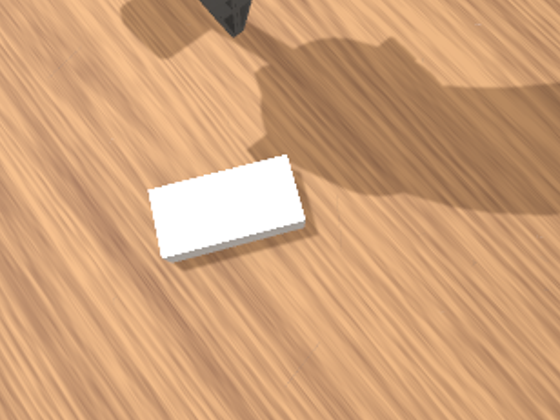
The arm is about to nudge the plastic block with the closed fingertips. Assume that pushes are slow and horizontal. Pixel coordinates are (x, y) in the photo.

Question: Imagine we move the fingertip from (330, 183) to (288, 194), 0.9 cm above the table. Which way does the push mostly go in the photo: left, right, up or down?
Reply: left

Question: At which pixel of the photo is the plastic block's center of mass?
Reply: (228, 209)

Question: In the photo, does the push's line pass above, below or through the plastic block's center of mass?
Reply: Through it

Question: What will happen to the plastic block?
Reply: It slides along with almost no turn.
